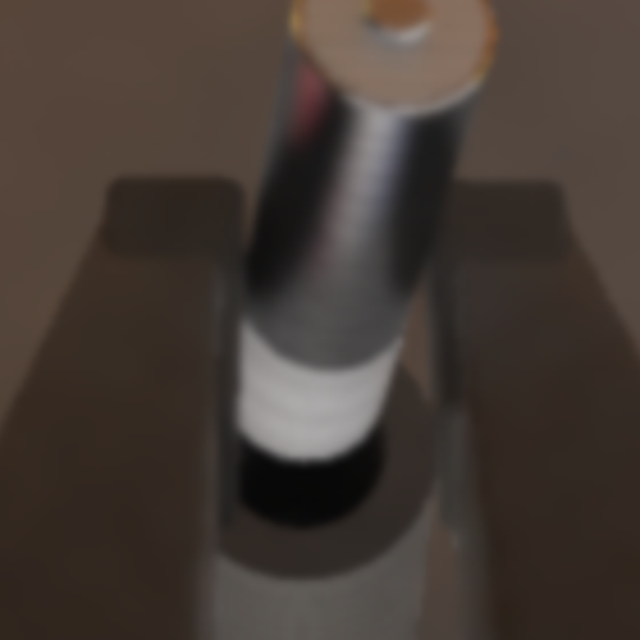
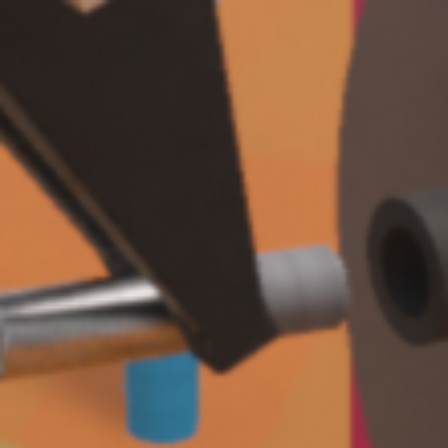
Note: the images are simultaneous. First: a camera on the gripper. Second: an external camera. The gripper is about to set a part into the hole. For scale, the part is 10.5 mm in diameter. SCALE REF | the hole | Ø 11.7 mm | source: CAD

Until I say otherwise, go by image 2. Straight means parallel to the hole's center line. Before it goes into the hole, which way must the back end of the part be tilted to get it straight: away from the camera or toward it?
The back end must be tilted 5° toward the camera.
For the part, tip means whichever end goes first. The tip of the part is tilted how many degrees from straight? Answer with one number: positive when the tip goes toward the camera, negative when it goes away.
+5°
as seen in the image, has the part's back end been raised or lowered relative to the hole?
it's been raised.
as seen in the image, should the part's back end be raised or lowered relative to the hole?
it should be lowered.
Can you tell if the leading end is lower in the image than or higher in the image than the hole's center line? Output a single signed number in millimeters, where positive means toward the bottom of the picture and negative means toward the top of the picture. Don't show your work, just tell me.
0
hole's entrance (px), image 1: (301, 446)
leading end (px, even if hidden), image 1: (302, 383)
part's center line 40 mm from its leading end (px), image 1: (384, 61)
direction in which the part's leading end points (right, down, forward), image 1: [-0.09, 0.63, 0.77]
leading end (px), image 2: (332, 286)
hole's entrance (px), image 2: (405, 271)
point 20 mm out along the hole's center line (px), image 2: (262, 301)
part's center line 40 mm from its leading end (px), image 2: (22, 333)
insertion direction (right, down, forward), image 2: [0.90, -0.14, 0.41]
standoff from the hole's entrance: 10 mm
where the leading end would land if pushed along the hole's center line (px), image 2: (405, 270)
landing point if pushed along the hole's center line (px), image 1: (301, 448)
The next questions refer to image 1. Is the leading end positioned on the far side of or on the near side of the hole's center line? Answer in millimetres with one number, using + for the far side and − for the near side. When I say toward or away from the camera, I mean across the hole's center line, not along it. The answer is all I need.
0
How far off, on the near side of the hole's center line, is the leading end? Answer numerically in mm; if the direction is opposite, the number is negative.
0
